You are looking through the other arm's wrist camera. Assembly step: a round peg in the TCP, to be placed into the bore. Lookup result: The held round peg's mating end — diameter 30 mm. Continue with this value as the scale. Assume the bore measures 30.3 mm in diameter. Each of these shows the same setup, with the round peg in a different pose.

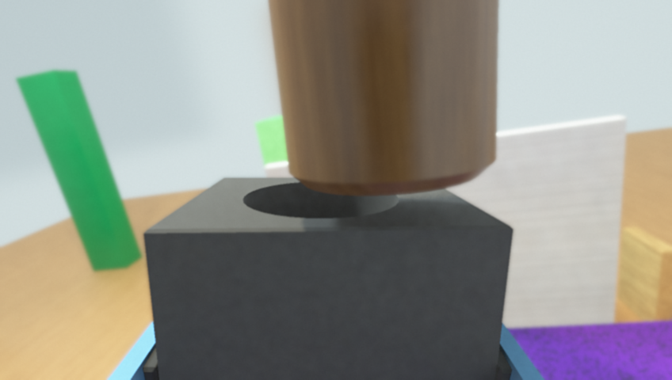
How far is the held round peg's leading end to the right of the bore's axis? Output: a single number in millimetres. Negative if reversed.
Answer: +11.4
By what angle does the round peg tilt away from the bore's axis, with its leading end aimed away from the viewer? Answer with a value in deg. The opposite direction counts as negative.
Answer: +1
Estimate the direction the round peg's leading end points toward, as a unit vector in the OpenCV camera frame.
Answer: [0.09, 0.97, 0.22]
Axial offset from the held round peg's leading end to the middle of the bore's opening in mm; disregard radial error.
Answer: 7.1 mm

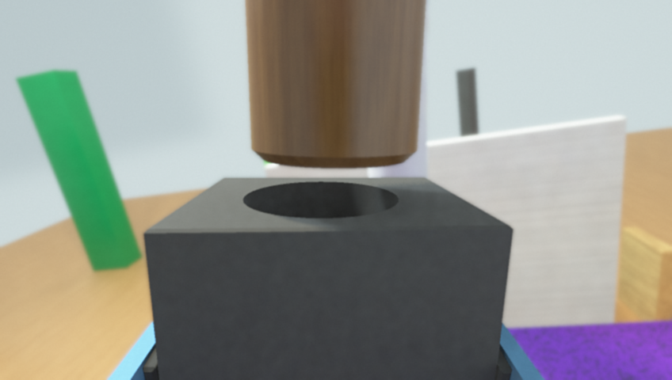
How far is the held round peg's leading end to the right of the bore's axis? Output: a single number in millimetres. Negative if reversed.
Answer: +2.4
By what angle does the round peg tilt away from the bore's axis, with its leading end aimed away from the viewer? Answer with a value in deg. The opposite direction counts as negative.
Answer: 0
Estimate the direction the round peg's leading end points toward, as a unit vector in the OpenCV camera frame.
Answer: [-0.01, 0.98, 0.20]
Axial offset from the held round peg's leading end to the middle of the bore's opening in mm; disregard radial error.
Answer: 7.9 mm

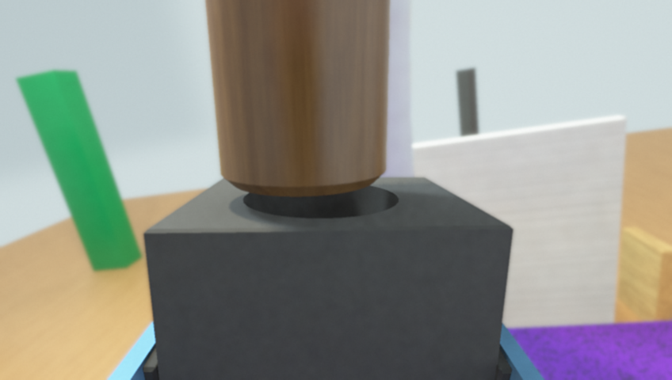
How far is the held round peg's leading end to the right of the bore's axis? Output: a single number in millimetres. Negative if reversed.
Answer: -3.1
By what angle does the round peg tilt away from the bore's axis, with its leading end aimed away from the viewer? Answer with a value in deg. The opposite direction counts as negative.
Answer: +1
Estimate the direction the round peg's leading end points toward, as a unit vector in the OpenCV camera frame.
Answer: [0.01, 0.97, 0.23]
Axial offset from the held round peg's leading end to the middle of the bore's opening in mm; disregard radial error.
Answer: 4.0 mm

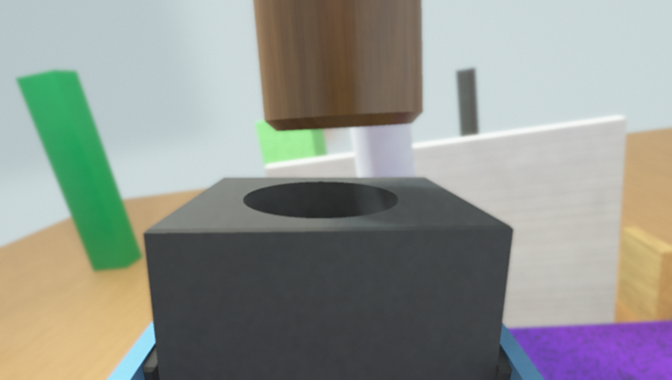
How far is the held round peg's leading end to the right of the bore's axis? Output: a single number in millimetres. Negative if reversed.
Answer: +4.3
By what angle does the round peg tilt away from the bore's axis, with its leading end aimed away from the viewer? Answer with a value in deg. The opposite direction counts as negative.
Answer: -2
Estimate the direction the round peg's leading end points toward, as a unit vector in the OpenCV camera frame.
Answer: [0.06, 0.98, 0.18]
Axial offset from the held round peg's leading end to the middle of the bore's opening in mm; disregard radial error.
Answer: 13.5 mm

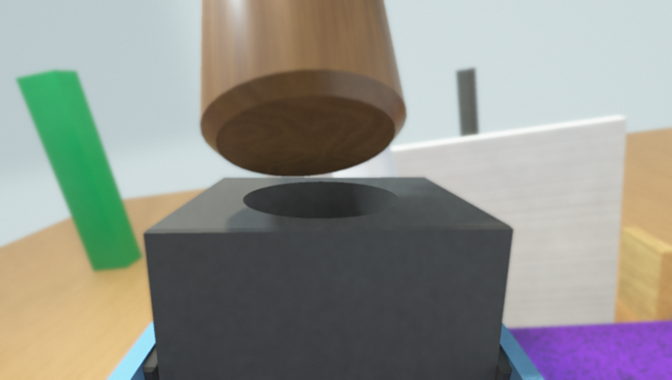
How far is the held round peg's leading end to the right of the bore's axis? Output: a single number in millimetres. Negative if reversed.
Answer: -2.2
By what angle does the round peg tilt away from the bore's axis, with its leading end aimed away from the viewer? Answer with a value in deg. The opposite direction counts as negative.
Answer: -31
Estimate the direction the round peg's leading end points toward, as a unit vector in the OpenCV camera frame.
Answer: [0.11, 0.94, -0.32]
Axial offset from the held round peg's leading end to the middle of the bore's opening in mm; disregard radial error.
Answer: 11.3 mm
